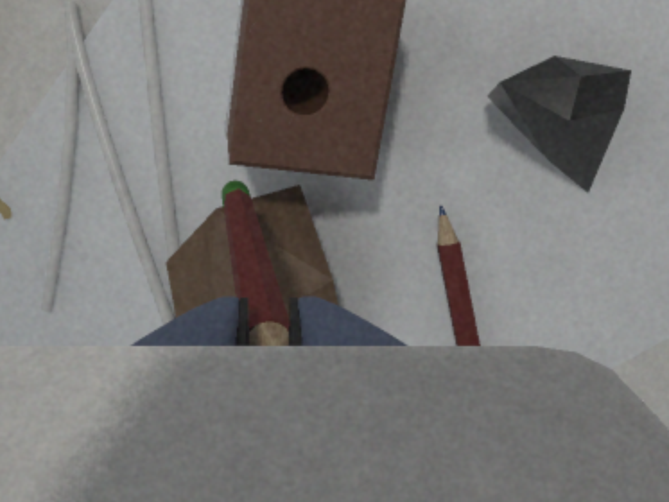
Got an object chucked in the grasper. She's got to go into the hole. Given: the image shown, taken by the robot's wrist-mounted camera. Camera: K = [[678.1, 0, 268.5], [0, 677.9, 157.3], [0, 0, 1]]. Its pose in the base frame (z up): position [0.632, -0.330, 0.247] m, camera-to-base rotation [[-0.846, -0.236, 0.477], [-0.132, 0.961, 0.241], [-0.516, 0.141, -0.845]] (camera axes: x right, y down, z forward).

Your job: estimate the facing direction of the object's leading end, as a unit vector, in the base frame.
[0.59, 0.08, -0.80]
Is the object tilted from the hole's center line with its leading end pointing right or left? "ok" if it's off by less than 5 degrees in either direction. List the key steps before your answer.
Leading end at x=235, y=193
50 mm back along its center line: x=245, y=238
If it were straight, that would be at x=240, y=252
The difference has a component of 5.0 px right
At about 3.91 px/mm, that's 5.0 / 3.91 = 1.3 mm
Its rear end leans asin(1.3 / 50) = 1° that way, so its leading end points left
So: ok
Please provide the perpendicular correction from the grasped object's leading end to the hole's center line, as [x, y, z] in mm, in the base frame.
[-14.9, -35.6, -10.7]
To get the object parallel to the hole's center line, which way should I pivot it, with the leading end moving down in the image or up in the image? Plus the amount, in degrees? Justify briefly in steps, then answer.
Leading end at x=235, y=193
50 mm back along its center line: x=245, y=238
If it were straight, that would be at x=240, y=252
The difference has a component of 13.6 px up in the image
At about 3.66 px/mm, that's 13.6 / 3.66 = 3.7 mm
Its rear end leans asin(3.7 / 50) = 4° that way, so its leading end points down in the image
So: Up, 4 degrees
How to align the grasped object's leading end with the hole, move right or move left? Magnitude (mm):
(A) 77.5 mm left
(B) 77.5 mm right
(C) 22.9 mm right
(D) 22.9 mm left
C
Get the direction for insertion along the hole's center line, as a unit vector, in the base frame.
[0.58, 0.00, -0.81]
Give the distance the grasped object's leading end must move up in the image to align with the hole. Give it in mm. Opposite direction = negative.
32.9
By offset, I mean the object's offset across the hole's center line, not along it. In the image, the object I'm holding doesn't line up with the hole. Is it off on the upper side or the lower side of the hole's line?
lower
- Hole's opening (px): x=305, y=92
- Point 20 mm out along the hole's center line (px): x=314, y=103
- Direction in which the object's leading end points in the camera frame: [-0.10, -0.18, 0.98]
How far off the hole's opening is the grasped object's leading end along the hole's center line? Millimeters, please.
Unclear when looking along the axis: roughly 0 to 16 mm. A side view would settle it.
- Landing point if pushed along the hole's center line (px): x=235, y=192
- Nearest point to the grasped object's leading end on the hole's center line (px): x=306, y=92
